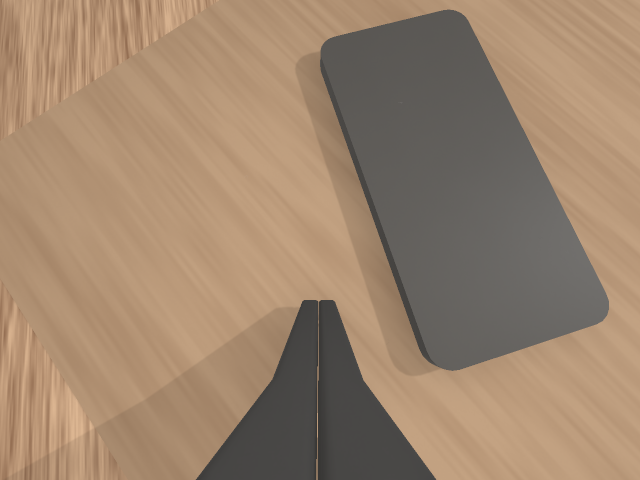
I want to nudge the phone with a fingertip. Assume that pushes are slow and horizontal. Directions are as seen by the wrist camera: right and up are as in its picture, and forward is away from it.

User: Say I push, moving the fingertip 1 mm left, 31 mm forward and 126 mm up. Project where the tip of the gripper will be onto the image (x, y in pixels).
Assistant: [317, 33]

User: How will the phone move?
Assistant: It slides along with almost no turn.

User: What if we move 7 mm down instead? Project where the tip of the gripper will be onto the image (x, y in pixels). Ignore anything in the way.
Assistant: [318, 324]

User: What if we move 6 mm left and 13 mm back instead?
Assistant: [302, 315]

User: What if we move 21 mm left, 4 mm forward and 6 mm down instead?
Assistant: [266, 320]
